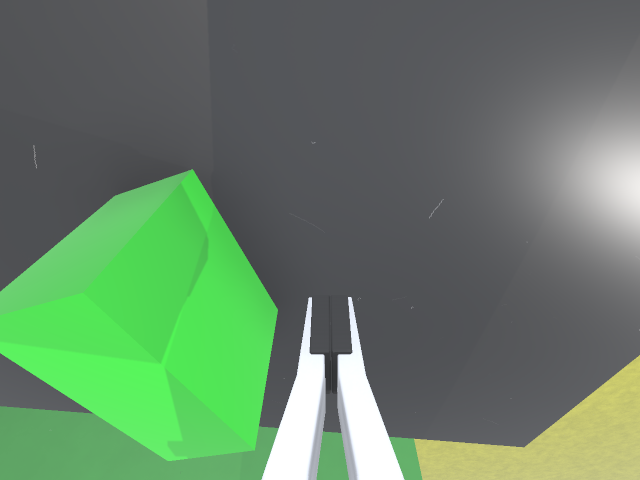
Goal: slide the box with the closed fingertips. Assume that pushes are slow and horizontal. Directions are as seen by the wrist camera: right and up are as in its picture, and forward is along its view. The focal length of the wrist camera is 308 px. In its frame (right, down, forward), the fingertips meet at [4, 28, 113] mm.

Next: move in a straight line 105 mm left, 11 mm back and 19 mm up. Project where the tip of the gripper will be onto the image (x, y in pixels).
[15, 269]

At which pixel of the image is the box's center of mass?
[180, 314]

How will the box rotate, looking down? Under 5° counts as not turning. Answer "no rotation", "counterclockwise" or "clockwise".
counterclockwise

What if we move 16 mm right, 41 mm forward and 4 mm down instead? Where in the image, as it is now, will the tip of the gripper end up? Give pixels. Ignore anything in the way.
[360, 304]

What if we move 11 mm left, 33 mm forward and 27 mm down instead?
[305, 355]

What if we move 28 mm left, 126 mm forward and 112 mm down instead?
[288, 421]

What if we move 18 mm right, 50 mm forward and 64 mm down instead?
[360, 413]
